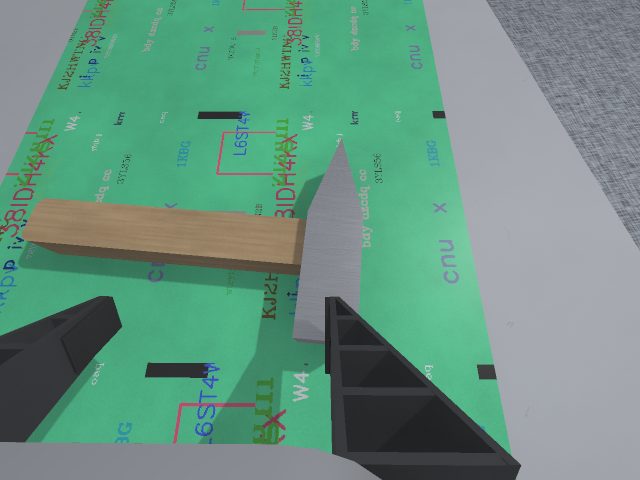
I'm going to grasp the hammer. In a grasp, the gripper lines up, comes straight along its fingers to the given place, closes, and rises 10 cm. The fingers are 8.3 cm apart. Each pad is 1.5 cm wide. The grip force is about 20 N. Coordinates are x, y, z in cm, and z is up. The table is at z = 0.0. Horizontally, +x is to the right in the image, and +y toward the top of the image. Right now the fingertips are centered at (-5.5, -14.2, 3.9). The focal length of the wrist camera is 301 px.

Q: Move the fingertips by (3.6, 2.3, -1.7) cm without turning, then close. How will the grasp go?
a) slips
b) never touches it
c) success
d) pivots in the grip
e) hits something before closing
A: c

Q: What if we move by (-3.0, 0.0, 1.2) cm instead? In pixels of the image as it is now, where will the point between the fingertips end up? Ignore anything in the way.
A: (130, 307)
